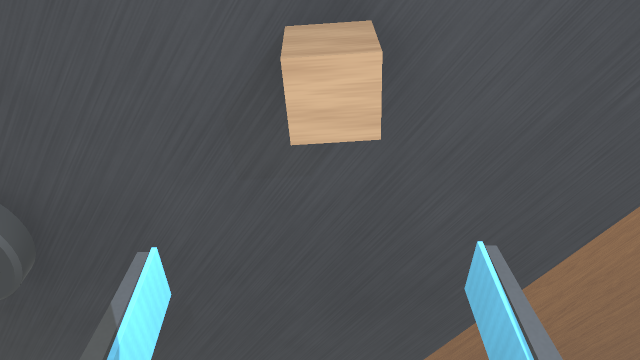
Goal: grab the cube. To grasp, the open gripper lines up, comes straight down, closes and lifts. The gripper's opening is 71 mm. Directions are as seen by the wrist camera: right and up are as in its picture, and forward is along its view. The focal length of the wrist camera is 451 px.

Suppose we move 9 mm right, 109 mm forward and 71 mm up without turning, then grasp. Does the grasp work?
Yes.
